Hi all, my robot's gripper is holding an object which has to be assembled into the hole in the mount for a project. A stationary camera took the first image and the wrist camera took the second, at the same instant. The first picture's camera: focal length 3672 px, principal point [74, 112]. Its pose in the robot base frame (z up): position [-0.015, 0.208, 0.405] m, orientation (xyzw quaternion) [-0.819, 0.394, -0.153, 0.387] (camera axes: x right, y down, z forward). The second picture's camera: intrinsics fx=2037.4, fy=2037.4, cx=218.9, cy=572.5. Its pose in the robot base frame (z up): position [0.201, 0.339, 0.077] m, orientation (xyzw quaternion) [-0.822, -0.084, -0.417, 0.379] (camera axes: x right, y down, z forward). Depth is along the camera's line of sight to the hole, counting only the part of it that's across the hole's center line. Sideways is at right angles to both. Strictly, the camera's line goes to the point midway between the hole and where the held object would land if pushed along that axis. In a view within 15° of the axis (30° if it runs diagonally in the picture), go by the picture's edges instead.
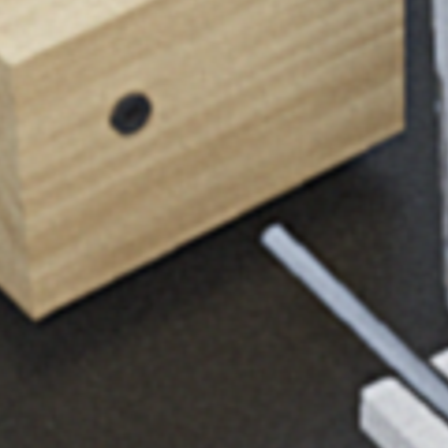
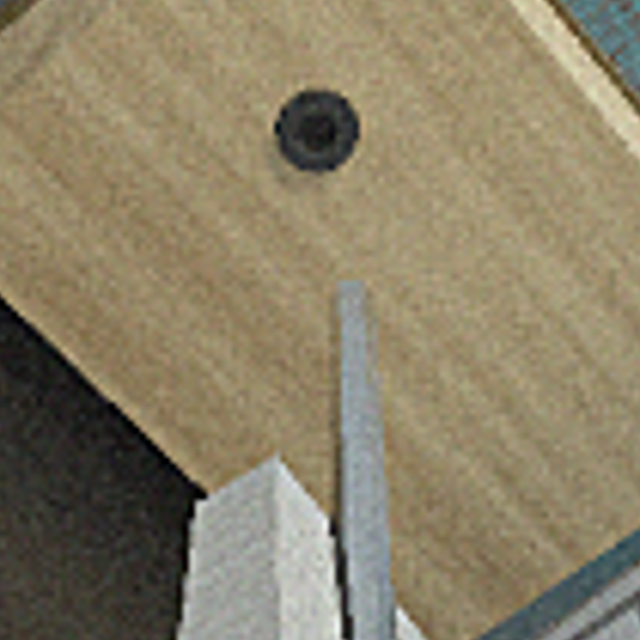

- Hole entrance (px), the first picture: [133, 116]
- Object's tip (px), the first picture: [271, 235]
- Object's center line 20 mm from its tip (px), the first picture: [355, 315]
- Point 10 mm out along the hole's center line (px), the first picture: [171, 150]
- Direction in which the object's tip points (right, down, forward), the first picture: [-0.56, -0.55, 0.61]
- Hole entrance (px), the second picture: [317, 134]
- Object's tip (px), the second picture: [351, 297]
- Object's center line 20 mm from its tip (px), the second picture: [357, 441]
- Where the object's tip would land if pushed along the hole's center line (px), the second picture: [329, 117]
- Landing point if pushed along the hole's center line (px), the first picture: [130, 108]
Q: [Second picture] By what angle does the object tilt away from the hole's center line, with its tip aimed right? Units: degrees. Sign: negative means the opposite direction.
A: 2
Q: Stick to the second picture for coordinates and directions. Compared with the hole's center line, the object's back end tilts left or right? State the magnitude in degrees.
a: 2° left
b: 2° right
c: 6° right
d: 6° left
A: a
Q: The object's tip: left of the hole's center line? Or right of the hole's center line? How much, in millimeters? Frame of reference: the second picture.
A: 1 mm right
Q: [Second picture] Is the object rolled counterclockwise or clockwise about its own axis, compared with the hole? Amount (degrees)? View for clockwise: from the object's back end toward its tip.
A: Can't tell exactly from this view: probably between 22° clockwise and 17° counterclockwise. A closer look or another angle would help.
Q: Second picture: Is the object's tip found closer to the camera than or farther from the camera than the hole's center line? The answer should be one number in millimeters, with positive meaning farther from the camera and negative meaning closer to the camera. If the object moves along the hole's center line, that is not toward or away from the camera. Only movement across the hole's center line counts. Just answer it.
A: -1
